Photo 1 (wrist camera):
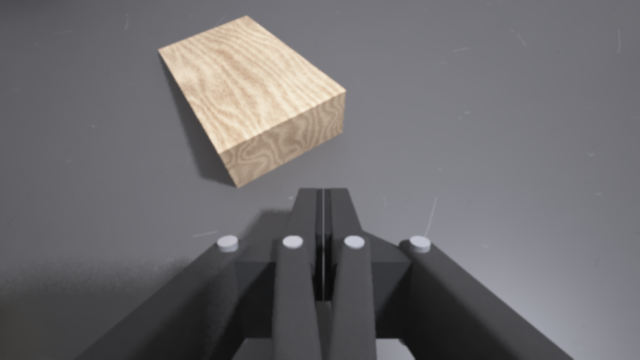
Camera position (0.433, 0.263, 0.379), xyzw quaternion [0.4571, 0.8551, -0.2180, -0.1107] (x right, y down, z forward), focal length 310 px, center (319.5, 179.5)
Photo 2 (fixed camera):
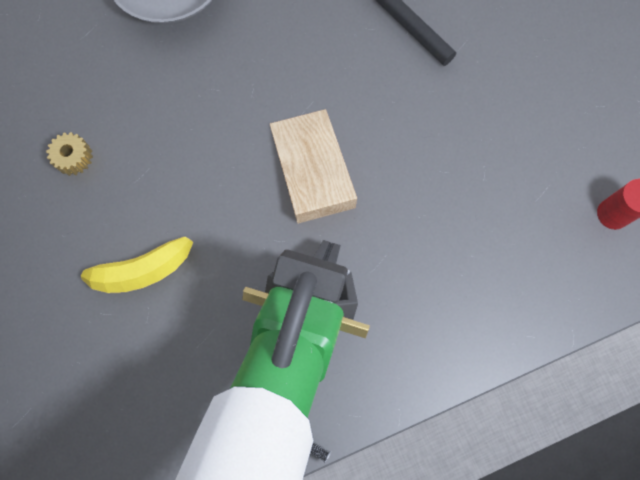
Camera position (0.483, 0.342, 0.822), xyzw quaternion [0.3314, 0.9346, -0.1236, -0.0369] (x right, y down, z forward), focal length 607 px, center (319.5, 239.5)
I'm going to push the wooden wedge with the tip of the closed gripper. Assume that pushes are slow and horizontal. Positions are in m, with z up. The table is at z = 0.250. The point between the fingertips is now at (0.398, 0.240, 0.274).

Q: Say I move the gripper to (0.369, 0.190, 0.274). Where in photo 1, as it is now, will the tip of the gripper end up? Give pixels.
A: (265, 107)

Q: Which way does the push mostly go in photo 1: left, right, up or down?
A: up

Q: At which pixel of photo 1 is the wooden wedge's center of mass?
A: (251, 93)

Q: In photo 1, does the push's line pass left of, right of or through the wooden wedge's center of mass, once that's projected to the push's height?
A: Through it

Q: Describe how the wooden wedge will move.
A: It slides along with almost no turn.
